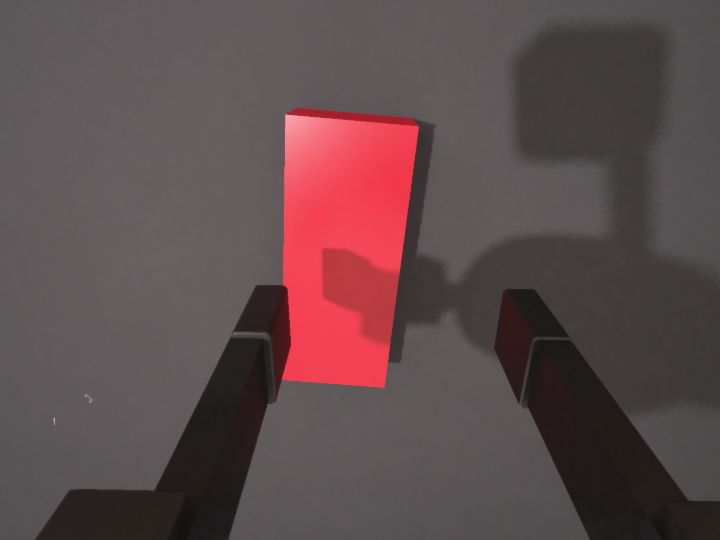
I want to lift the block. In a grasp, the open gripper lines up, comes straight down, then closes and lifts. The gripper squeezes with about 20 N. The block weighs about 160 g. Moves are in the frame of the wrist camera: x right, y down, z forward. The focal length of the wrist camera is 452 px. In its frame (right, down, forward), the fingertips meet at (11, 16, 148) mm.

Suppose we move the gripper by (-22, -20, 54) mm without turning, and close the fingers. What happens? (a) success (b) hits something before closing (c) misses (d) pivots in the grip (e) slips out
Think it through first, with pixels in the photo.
Open fingertips: (259, 260) and (411, 262)
Their height above the table: 21 mm
Way in: clear.
The fingers overlap it by 7 mm from their tips.
Width at the pads: 50 mm
Once gripped, the pads press on it head-on.
Weight: about 160 g
Center of mass: (343, 256), 1 mm horizontally from the middle of where it's gripped
The pads can hold that.
Answer: a

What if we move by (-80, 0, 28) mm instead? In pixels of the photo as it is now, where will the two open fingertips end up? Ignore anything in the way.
(96, 309) and (270, 312)

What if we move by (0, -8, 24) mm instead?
(299, 289) and (478, 292)

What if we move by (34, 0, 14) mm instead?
(390, 313) and (581, 316)

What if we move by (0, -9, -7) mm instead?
(286, 289) and (504, 292)

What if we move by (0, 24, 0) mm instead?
(289, 389) and (497, 392)

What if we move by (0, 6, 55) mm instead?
(308, 317) and (460, 320)

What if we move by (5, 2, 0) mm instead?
(304, 322) and (512, 325)

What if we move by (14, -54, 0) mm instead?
(333, 152) and (541, 155)
